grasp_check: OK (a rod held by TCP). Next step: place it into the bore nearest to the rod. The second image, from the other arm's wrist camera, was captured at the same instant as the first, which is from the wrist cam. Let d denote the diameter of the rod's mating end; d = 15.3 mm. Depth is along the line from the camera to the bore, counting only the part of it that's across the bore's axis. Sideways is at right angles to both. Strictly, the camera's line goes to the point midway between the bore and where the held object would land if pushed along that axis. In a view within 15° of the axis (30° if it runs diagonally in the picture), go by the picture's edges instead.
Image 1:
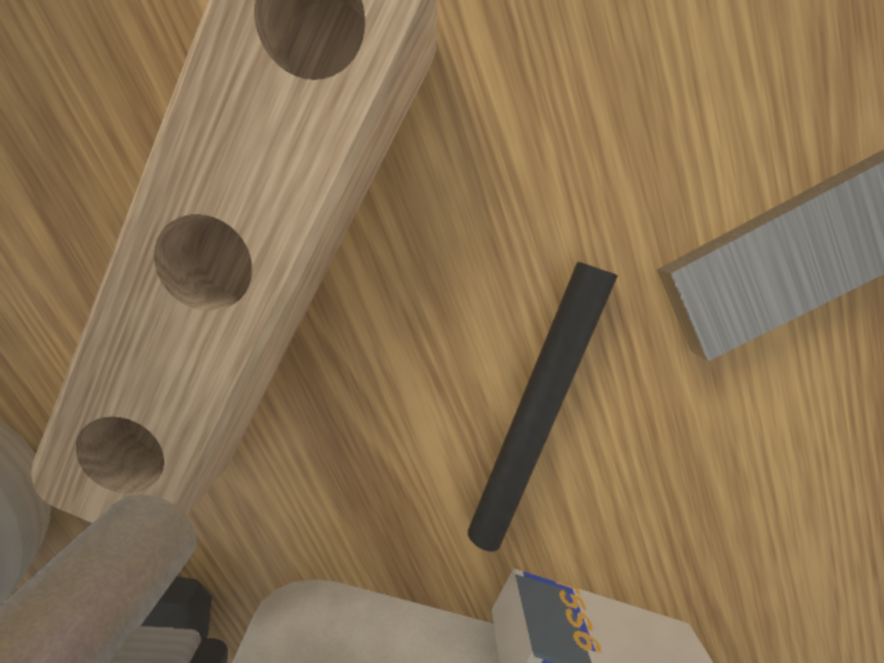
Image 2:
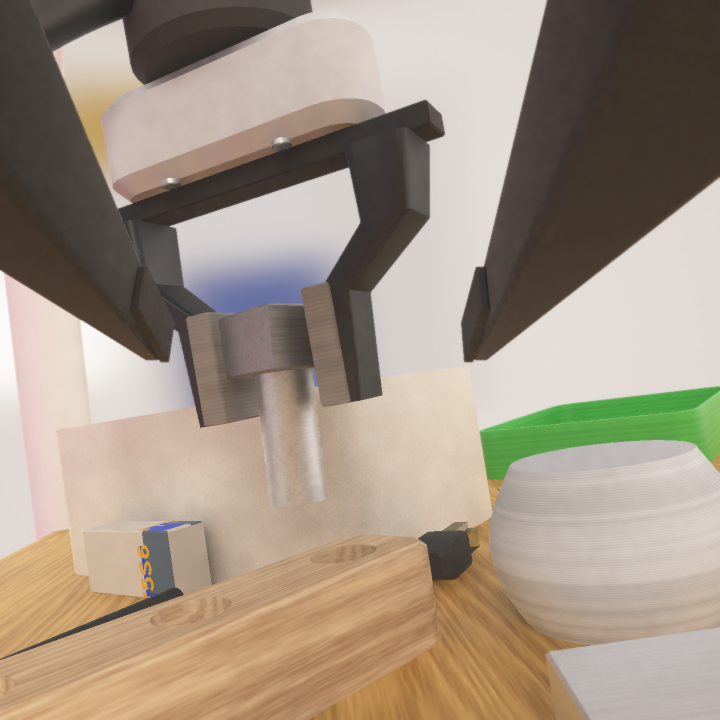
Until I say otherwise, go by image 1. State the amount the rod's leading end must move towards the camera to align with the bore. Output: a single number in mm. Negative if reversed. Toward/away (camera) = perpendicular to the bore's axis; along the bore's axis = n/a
-4.8

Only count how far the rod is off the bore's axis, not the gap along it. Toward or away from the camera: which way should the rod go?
Away from the camera
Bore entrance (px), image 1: (120, 455)
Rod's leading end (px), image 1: (150, 533)
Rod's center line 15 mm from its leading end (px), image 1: (77, 614)
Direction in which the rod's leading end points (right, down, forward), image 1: [0.01, -0.28, 0.96]
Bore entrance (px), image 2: (343, 553)
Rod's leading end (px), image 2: (298, 501)
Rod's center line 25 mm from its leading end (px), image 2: (287, 406)
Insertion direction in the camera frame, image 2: [0.15, 0.99, -0.04]
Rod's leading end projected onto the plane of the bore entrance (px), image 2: (306, 550)
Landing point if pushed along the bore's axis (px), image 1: (191, 486)
